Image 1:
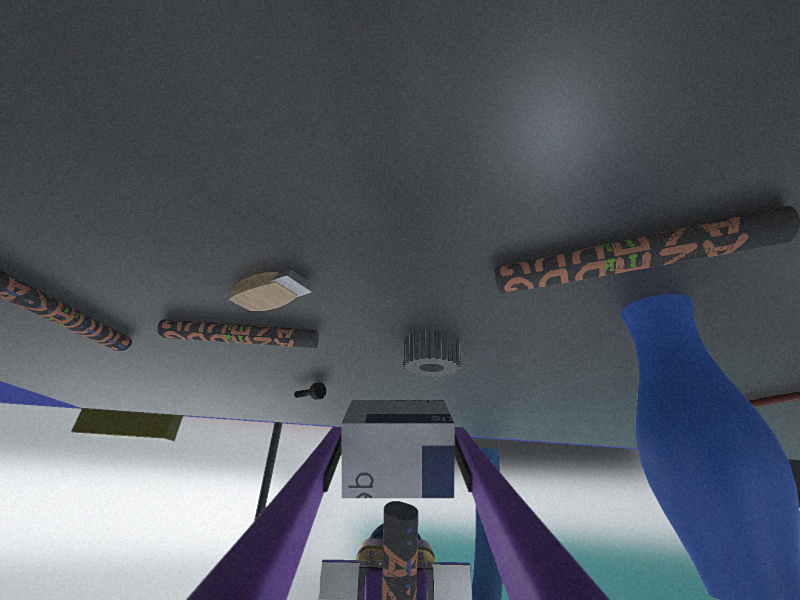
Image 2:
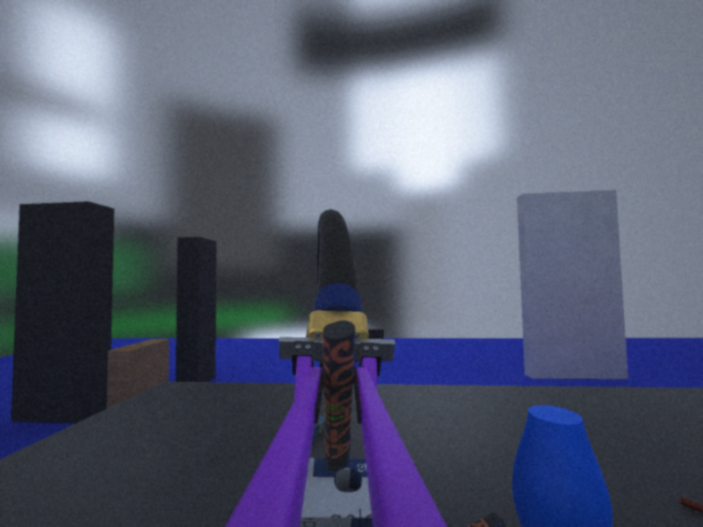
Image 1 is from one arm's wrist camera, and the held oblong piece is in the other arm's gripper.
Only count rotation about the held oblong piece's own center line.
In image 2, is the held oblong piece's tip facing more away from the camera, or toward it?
away
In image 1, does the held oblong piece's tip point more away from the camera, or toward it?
toward
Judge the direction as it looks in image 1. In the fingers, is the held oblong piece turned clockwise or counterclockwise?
clockwise
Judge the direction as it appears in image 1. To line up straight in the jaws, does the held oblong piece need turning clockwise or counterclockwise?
counterclockwise
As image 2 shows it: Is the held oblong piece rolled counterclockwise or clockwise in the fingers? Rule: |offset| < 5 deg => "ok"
counterclockwise
